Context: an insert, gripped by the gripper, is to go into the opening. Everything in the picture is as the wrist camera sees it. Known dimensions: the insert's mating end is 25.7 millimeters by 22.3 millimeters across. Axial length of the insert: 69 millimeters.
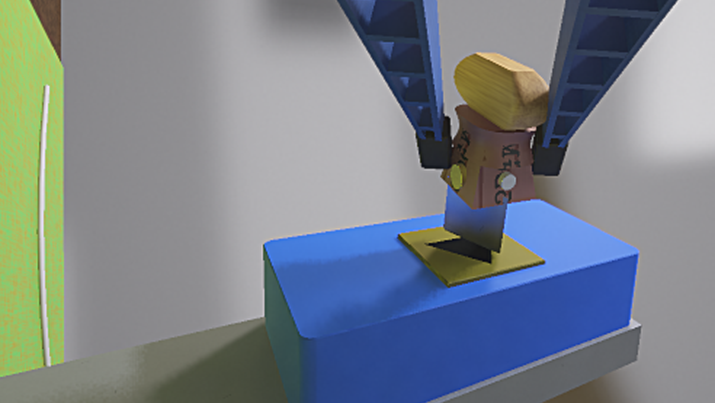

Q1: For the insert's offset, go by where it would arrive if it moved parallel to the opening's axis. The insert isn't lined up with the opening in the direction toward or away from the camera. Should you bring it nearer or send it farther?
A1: Nearer
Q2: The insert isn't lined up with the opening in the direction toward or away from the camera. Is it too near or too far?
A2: Too far
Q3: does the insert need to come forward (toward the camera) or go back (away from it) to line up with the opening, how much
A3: forward, 3.2 mm
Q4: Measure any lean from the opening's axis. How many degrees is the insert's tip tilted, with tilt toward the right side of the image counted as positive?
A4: -3°
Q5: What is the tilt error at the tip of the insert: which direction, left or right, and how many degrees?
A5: Left, 3°
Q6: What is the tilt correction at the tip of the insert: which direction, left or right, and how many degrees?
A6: Right, 3°
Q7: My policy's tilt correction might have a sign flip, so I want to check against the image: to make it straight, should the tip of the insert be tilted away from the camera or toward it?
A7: The tip should be tilted toward the camera.
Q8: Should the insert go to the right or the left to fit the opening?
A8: It should go to the left.
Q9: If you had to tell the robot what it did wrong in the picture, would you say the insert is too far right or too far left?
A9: I'd say it's too far right.
